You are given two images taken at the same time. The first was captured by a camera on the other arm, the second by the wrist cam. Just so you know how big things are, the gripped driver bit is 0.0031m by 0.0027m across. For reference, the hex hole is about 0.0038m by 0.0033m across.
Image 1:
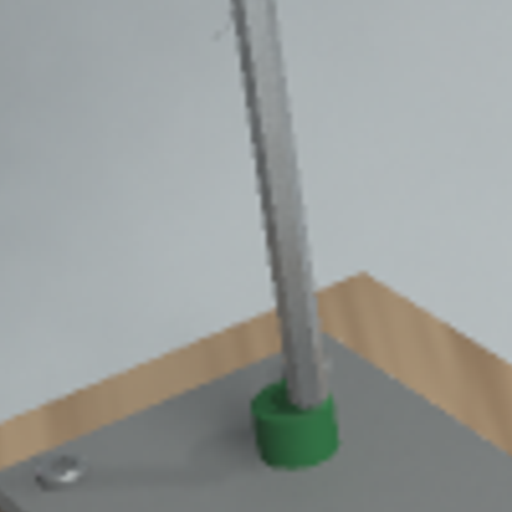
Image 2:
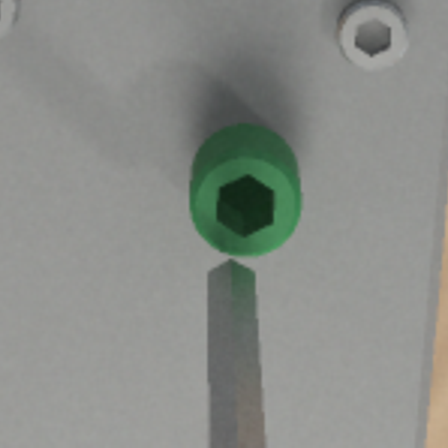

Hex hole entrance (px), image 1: (291, 396)
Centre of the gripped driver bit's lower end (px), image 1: (310, 400)
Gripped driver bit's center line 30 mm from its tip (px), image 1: (259, 46)
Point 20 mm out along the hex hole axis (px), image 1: (257, 170)
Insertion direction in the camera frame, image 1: [0.10, 0.88, 0.47]
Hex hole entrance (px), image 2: (245, 205)
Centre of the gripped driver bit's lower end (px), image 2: (231, 283)
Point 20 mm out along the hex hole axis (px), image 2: (249, 360)
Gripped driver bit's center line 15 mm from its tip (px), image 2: (235, 401)
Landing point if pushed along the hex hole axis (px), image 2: (231, 272)
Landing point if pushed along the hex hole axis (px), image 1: (312, 418)

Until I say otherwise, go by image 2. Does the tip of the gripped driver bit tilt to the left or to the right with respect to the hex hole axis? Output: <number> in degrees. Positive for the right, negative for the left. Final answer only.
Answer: -1

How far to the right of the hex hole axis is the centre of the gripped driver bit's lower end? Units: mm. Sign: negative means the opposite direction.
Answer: -0.9

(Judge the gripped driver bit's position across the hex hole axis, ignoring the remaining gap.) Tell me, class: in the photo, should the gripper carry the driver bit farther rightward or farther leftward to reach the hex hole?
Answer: It should carry it farther rightward.

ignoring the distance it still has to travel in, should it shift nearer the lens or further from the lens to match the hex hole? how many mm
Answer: nearer the lens, 4.0 mm

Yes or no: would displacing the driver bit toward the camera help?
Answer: Yes

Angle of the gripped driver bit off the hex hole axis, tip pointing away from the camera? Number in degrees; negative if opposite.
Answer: 1

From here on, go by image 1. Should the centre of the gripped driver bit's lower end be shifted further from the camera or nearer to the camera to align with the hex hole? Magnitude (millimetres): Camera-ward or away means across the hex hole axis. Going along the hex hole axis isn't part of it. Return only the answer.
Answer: Further, 3.8 mm

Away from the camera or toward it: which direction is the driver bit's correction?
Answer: Away from the camera.
